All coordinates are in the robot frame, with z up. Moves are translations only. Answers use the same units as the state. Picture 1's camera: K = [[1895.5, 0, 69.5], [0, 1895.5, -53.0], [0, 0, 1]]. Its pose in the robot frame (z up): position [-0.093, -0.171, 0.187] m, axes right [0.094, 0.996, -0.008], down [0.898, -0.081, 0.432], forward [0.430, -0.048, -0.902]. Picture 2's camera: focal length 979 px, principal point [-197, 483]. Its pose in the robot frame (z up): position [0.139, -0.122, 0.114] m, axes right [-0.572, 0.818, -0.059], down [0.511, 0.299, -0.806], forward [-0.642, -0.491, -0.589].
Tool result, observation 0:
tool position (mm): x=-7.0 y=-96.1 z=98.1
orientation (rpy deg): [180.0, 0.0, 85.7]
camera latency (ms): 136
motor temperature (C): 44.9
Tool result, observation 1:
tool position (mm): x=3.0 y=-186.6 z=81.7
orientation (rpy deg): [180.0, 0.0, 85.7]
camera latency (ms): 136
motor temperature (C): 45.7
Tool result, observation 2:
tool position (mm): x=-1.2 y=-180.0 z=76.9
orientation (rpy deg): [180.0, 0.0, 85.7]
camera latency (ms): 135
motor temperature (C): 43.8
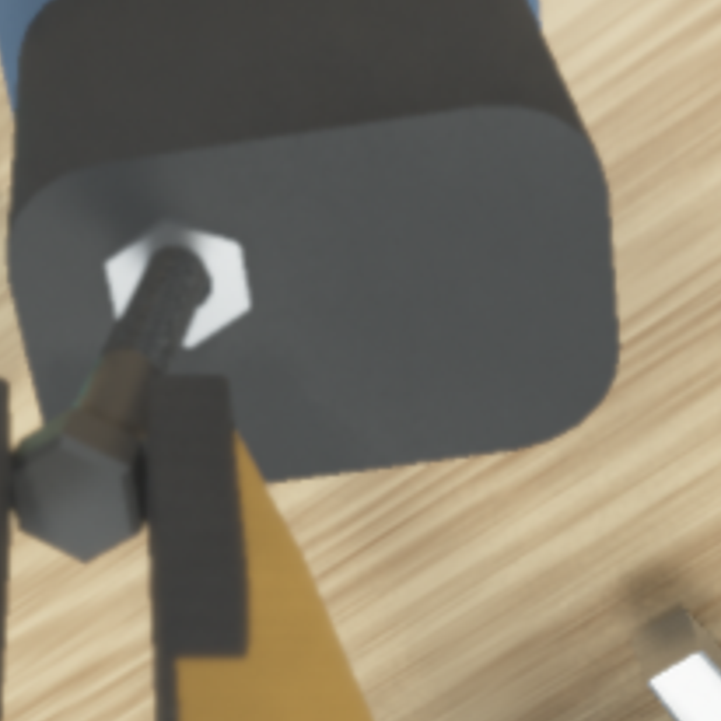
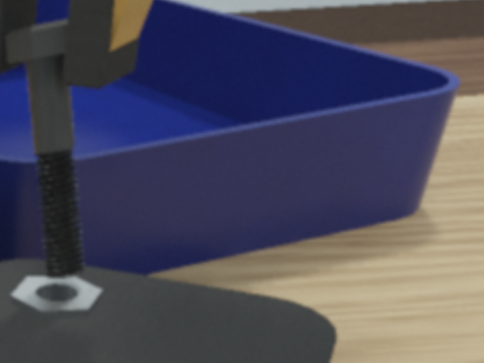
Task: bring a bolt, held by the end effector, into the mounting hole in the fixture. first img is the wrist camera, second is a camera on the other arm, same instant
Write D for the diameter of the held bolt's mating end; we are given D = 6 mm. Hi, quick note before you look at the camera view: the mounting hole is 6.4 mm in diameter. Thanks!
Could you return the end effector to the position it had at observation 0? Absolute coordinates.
x=-7.0 y=-96.1 z=98.1
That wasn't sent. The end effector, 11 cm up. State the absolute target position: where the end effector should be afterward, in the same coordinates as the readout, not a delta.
x=-1.2 y=-180.0 z=186.9
